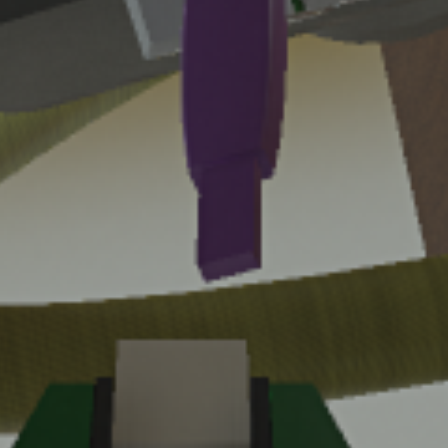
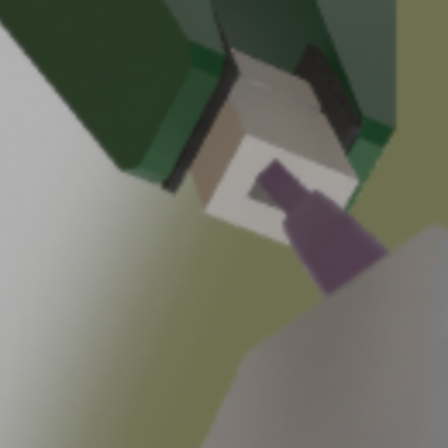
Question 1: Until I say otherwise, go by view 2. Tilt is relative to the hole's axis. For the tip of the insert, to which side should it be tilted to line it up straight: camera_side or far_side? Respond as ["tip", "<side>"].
["tip", "camera_side"]
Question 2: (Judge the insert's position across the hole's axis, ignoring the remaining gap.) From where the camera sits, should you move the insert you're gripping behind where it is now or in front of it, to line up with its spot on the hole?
Behind
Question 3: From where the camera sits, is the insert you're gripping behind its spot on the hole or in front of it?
In front
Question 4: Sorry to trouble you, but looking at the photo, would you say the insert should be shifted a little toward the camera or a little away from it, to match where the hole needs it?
away
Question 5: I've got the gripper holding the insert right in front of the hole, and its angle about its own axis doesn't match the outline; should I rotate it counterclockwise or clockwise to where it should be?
Rotate it 20° counterclockwise.
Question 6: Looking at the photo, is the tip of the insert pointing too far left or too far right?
It's pointing too far left.
